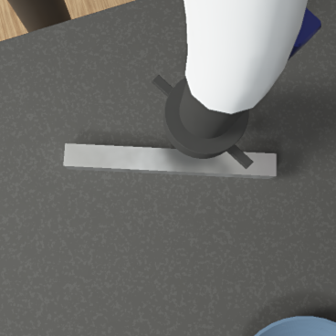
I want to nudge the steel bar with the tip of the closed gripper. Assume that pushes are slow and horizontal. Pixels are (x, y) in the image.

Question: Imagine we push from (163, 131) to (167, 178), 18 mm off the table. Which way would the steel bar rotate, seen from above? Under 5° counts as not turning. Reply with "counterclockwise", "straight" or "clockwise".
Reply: counterclockwise
